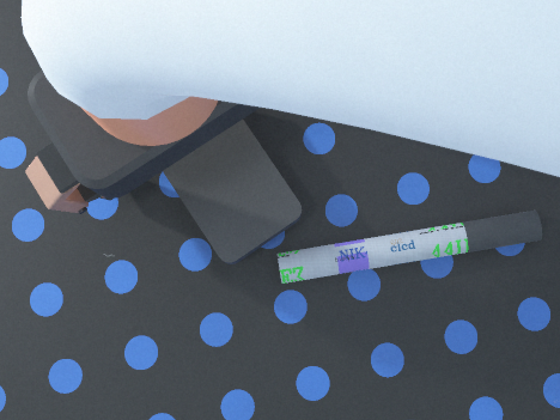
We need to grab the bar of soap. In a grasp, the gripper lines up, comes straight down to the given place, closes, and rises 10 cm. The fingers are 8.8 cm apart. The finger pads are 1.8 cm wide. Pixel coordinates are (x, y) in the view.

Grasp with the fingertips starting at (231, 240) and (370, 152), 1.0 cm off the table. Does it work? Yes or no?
No
